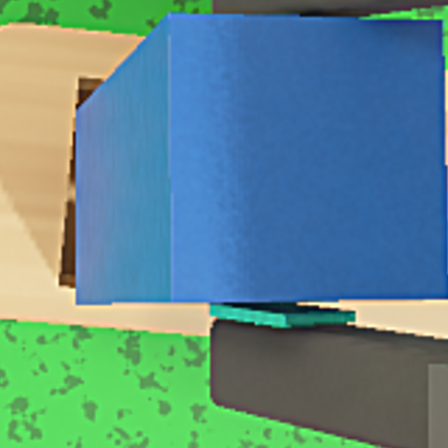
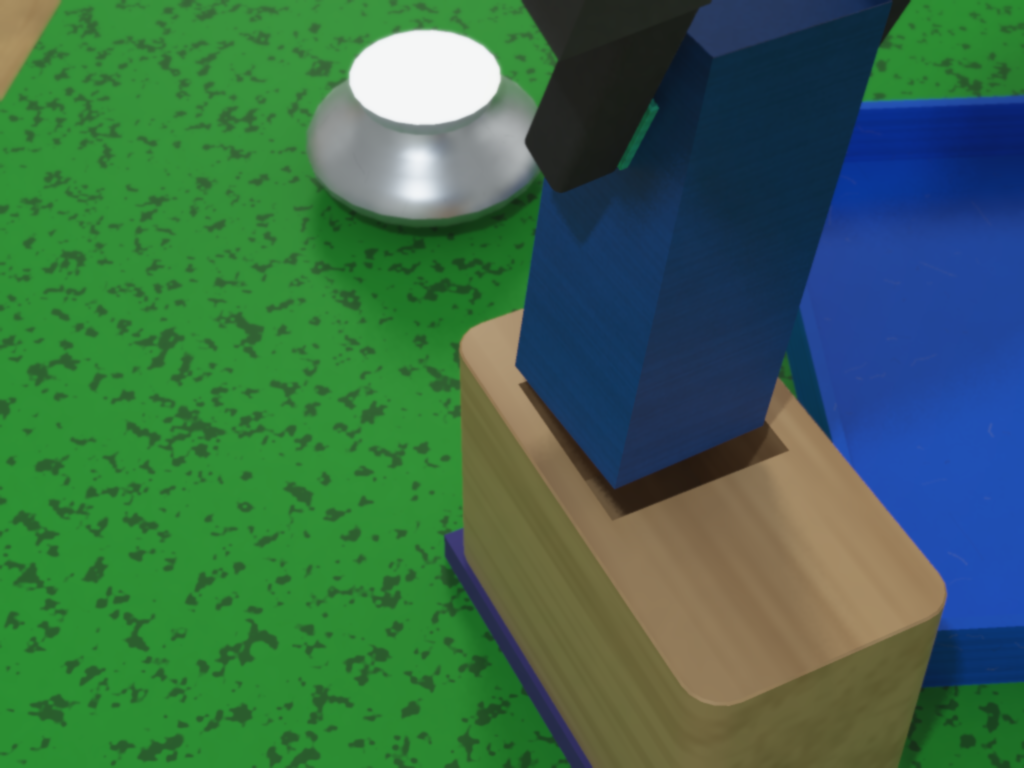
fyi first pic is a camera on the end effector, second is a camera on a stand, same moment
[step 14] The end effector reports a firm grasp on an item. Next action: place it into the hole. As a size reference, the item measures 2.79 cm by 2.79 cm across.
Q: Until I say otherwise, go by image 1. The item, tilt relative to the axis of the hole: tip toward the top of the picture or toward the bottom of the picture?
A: Down
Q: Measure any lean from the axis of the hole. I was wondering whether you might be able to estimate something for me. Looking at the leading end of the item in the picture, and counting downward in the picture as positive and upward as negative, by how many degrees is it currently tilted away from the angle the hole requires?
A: +5°
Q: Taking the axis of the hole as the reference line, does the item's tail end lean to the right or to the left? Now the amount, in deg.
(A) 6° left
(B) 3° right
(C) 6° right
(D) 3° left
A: B
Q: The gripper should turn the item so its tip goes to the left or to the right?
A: So the tip goes to the right.
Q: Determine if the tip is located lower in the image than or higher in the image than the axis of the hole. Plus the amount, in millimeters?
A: Lower, 2.3 mm
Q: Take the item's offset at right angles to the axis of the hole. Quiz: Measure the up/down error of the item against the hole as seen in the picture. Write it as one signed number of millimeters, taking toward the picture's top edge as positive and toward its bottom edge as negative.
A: -2.3 mm
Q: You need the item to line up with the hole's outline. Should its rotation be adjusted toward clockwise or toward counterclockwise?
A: It should be adjusted toward clockwise.
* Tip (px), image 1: (171, 207)
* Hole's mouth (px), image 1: (172, 191)
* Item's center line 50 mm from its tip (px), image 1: (245, 181)
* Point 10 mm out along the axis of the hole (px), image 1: (181, 192)
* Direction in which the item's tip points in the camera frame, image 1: [-0.19, 0.10, 0.98]
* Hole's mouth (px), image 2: (651, 416)
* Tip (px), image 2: (638, 396)
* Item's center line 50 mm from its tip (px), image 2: (695, 147)
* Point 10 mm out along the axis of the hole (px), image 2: (655, 373)
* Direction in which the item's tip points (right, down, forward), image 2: [-0.11, 0.68, 0.73]
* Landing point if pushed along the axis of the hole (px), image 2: (636, 418)
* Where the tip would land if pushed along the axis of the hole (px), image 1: (166, 207)
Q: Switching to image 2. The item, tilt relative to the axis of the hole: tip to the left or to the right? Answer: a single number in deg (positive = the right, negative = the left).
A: -6
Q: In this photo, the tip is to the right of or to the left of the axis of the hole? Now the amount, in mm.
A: Left, 2.4 mm
